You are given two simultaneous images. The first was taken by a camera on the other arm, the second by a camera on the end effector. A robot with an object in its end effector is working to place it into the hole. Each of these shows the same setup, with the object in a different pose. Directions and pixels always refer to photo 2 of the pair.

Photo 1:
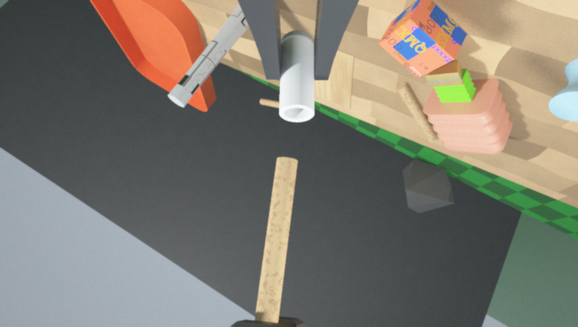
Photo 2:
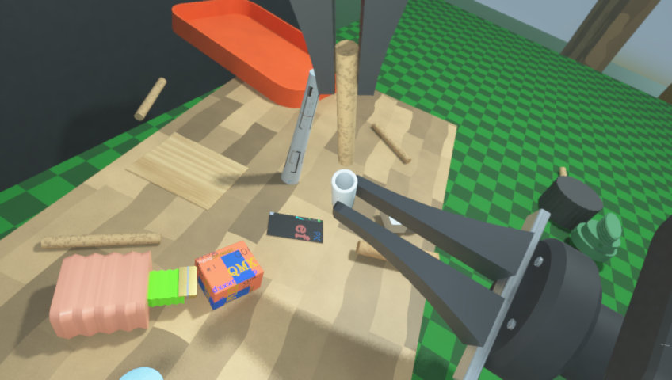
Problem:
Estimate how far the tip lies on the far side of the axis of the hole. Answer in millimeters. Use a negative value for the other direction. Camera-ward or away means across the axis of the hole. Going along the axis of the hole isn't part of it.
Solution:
3.6
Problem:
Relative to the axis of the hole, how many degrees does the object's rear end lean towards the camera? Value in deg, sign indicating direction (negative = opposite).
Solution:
-8
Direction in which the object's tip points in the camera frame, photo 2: [0.01, 0.49, 0.87]

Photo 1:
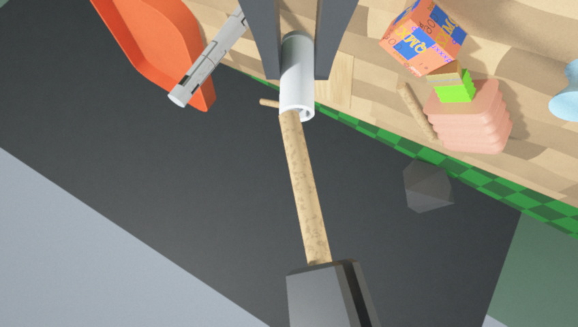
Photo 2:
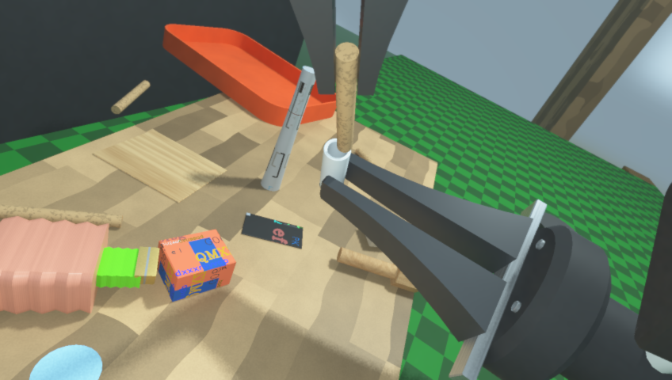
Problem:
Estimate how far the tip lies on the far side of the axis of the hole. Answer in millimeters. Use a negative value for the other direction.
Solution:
1.7
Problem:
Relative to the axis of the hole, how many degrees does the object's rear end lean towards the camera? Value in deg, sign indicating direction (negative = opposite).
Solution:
11
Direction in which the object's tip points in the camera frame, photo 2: [0.00, 0.36, 0.93]

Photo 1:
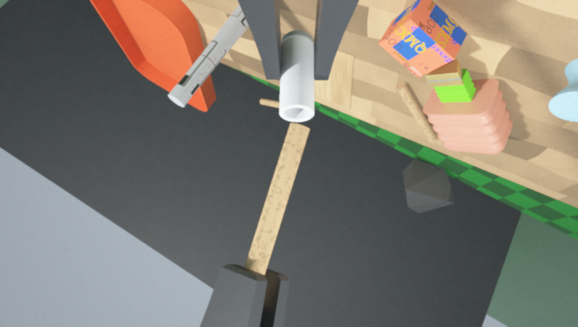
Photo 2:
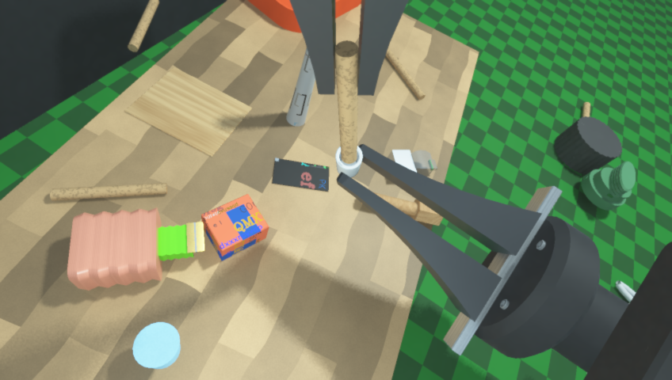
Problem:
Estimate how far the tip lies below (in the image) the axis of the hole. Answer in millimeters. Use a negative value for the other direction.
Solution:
1.4
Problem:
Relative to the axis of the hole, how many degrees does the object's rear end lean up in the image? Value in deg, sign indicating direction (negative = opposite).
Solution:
21
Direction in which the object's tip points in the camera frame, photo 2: [0.03, 0.46, 0.89]
